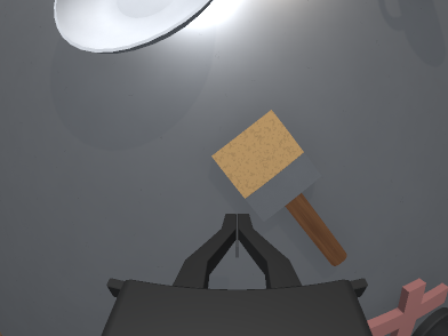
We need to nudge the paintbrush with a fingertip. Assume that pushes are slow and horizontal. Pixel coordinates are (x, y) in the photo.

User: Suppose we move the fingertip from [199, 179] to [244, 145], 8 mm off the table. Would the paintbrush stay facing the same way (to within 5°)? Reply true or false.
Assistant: false
